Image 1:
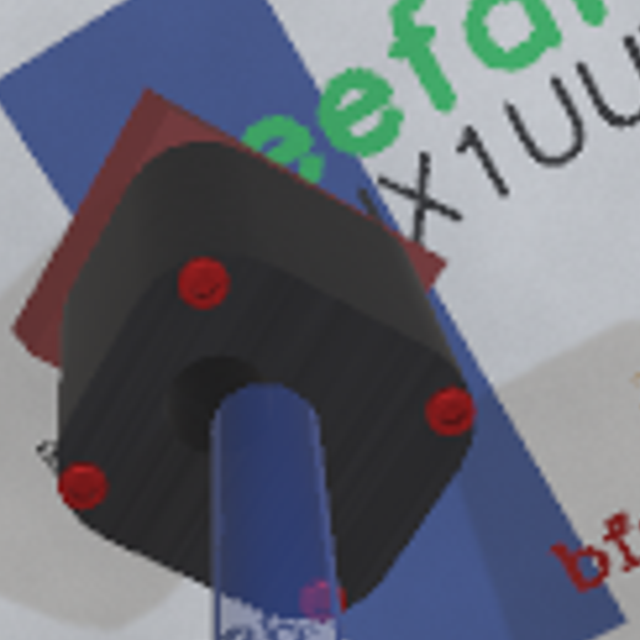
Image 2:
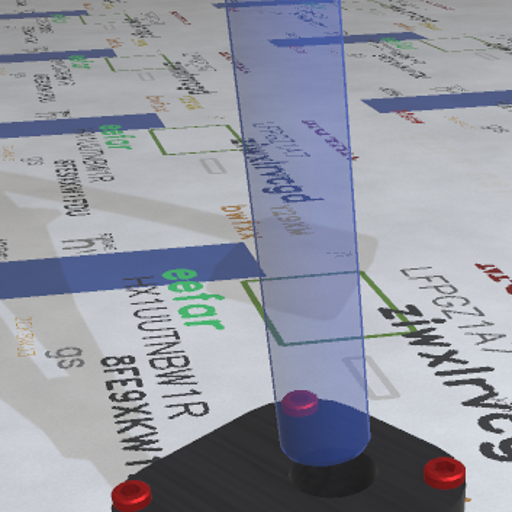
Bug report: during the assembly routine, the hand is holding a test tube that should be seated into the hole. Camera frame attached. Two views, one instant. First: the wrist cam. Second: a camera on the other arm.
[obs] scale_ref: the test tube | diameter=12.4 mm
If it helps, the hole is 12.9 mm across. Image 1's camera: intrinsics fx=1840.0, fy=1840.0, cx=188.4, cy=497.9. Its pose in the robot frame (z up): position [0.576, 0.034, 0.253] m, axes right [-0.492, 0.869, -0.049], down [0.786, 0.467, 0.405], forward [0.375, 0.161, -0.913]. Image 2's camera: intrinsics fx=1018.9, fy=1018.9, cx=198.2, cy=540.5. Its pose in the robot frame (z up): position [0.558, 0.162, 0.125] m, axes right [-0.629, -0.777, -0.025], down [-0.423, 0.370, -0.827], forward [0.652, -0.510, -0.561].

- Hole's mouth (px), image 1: [219, 405]
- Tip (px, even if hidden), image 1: [264, 428]
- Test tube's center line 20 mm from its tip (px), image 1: [270, 519]
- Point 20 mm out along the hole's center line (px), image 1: [230, 480]
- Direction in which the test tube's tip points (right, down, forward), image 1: [0.00, -0.51, 0.86]
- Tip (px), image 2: [325, 445]
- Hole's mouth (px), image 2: [333, 471]
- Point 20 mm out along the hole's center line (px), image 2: [328, 348]
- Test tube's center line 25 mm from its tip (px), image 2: [308, 270]
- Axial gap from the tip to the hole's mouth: 7.7 mm
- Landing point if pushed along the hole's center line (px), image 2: [327, 491]
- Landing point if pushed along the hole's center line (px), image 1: [259, 401]

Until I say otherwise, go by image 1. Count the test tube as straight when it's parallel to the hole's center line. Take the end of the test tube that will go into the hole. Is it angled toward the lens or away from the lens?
Toward the lens

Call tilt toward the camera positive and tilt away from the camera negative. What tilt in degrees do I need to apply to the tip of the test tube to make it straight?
-3°

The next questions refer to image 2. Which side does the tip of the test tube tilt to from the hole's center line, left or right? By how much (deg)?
3° right

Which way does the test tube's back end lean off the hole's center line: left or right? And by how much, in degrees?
3° left
